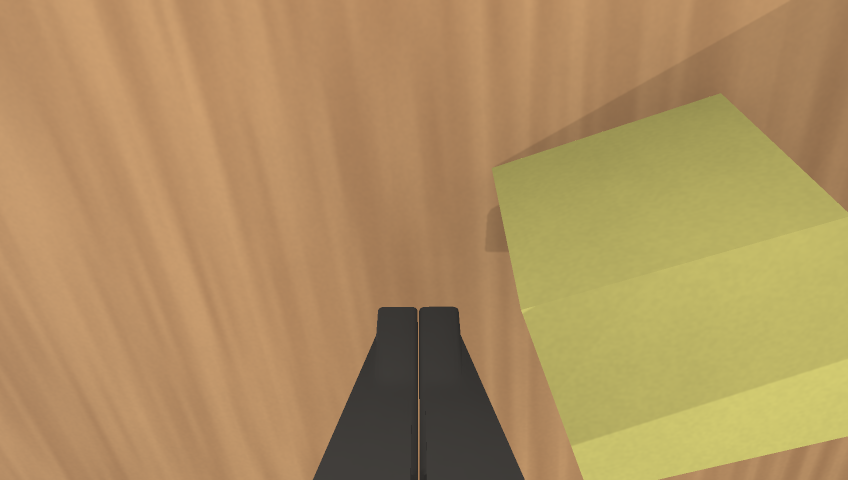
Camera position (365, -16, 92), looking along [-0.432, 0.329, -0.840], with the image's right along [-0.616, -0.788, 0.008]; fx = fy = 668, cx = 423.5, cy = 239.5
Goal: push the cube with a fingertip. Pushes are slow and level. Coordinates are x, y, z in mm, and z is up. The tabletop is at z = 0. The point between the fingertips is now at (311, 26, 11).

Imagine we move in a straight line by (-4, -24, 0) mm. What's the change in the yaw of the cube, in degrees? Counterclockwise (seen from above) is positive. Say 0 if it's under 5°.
-19

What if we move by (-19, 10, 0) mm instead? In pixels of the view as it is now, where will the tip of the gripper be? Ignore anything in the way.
(442, 418)
